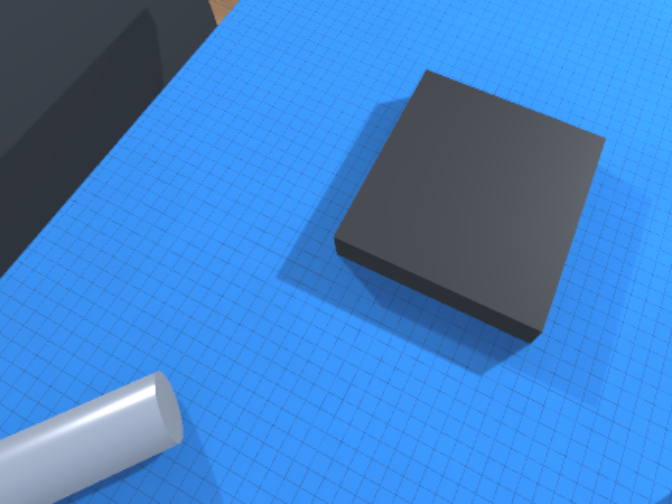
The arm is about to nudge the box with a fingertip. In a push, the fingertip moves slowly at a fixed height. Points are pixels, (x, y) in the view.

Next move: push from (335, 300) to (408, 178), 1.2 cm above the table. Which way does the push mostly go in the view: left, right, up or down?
up

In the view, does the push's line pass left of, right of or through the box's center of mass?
Left of it

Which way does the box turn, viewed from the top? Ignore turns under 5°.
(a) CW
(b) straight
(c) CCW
a
